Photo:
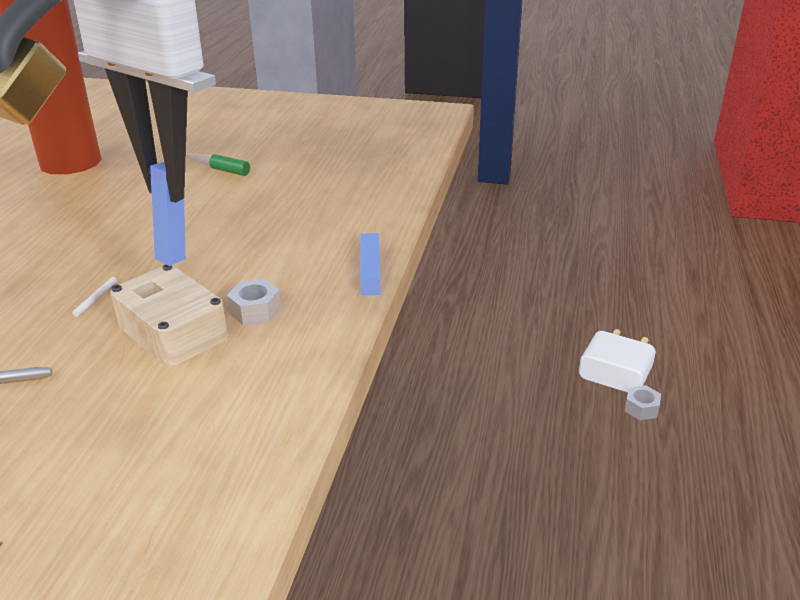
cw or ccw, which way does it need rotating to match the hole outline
cw
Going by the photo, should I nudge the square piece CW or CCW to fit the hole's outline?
Nudge it 11.4° CW.
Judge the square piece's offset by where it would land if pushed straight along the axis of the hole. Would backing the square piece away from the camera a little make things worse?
Yes
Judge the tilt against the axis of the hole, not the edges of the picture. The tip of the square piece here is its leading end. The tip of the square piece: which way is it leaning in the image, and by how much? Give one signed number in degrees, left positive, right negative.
8.0°
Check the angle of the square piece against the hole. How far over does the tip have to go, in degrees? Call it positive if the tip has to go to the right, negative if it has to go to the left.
+8.0°
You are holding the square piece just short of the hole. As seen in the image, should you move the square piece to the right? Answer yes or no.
No
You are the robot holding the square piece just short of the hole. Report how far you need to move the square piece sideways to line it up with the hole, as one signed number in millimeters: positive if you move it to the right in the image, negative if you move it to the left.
-19.0 mm
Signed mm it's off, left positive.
-19.0 mm
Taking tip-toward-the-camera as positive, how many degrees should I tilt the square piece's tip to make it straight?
-2.3 degrees
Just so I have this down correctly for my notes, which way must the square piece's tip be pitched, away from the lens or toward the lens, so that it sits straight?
Away
